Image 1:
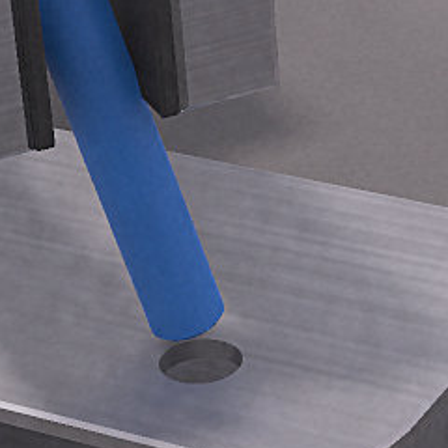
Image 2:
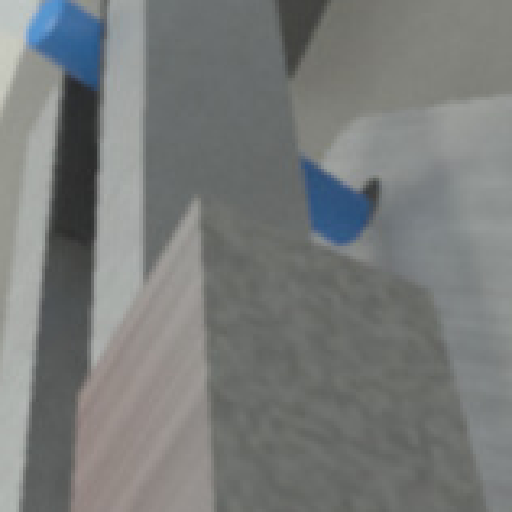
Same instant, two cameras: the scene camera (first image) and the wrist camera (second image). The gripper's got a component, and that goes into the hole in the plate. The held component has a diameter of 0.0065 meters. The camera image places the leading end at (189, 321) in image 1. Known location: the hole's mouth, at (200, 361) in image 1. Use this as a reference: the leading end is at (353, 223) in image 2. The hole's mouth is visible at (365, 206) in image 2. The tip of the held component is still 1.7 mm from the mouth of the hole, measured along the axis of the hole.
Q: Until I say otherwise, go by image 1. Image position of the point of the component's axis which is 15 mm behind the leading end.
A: (131, 172)

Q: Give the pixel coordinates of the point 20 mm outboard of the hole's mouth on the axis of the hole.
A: (181, 148)

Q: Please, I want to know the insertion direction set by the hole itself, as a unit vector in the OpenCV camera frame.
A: [0.06, 0.84, 0.54]

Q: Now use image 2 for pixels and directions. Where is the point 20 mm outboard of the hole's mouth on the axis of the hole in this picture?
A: (211, 140)

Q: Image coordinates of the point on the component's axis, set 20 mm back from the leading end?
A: (219, 135)

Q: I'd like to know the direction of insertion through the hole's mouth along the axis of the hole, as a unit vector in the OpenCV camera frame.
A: [0.90, 0.40, 0.18]

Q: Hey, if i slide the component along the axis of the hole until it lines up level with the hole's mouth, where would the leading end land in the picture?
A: (366, 228)

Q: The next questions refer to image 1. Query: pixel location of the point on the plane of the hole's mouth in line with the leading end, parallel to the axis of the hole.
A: (191, 339)

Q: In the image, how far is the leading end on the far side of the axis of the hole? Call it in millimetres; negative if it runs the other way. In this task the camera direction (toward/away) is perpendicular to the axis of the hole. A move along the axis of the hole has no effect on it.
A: 3.7

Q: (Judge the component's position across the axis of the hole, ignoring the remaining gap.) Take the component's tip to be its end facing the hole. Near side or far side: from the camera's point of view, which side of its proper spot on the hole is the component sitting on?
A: Far side

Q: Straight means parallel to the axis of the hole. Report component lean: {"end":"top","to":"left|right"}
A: {"end":"top","to":"left"}

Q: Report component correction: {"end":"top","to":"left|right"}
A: {"end":"top","to":"right"}
